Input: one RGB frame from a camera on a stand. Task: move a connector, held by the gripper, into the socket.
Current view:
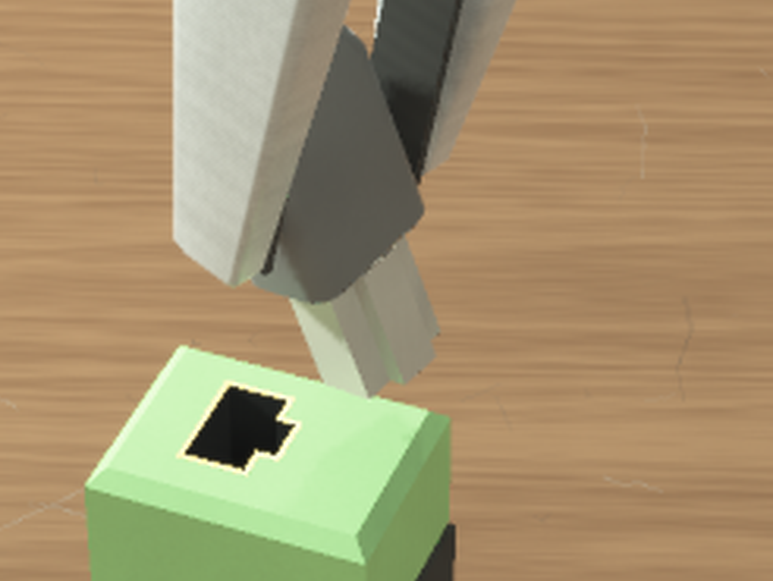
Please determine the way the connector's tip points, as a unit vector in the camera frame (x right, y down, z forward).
[0.32, 0.76, 0.56]

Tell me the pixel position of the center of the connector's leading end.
[383, 359]

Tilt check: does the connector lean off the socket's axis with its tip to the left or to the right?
Right

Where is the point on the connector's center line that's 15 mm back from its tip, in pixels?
[339, 247]

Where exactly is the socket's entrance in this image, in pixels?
[236, 427]

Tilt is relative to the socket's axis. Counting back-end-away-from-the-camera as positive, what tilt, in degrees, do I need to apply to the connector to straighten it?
-3.4 degrees

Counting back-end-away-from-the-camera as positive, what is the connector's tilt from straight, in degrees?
3.4 degrees

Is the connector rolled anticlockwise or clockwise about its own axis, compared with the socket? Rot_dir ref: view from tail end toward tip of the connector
Clockwise

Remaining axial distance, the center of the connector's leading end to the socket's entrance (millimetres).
7 mm

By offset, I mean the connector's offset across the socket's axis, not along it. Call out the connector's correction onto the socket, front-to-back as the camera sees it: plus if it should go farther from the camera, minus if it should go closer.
-3 mm

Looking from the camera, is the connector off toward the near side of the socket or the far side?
Far side
